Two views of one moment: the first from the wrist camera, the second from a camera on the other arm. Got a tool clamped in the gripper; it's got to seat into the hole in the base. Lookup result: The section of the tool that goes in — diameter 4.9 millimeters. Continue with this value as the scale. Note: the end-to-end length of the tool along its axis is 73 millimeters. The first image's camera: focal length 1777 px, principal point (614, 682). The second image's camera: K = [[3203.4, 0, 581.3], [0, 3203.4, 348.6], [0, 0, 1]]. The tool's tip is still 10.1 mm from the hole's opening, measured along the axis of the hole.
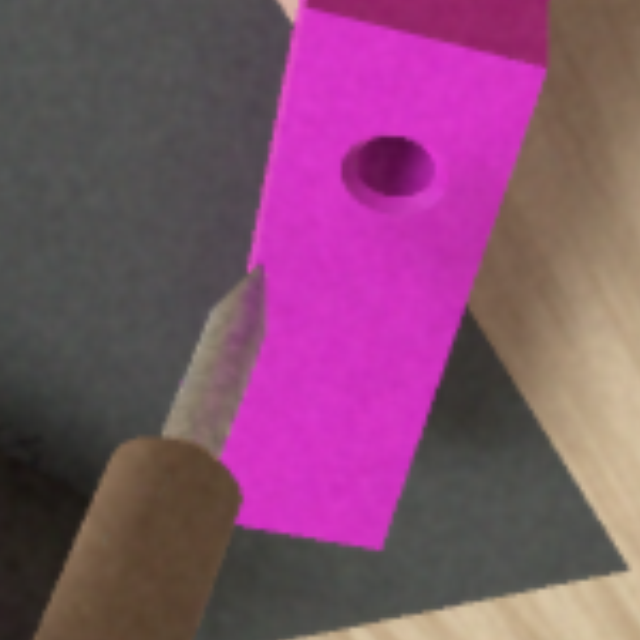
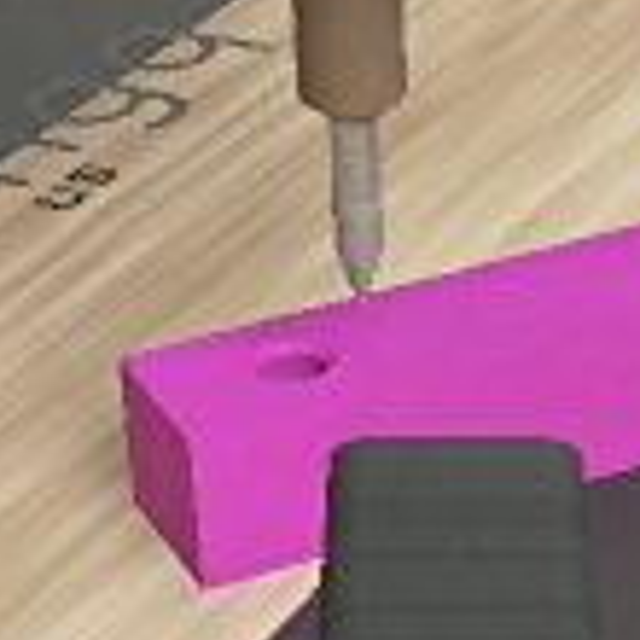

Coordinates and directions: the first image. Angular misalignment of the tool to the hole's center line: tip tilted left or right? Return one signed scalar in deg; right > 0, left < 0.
+9

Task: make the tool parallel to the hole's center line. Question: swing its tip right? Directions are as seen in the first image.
no

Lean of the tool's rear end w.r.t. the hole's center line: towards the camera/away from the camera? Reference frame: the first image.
towards

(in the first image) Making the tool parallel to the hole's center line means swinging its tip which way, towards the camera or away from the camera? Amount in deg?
towards, 4°

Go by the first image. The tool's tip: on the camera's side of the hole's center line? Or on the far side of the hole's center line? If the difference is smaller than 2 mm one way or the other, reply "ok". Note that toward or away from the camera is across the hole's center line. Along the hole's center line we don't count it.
far side
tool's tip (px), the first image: (261, 266)
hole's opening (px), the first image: (394, 175)
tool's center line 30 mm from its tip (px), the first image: (161, 522)
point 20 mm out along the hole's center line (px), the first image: (378, 345)
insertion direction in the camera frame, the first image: [0.00, -0.86, 0.52]
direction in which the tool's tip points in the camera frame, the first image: [0.14, -0.80, 0.59]
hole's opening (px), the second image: (291, 360)
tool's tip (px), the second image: (362, 303)
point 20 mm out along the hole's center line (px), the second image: (277, 187)
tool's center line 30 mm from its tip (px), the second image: (350, 51)
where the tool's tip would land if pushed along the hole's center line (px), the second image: (368, 391)
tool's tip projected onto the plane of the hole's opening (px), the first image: (272, 183)

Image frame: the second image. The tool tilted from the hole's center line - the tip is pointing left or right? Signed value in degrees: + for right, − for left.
-1

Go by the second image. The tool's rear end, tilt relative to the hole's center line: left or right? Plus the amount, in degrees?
right, 1°
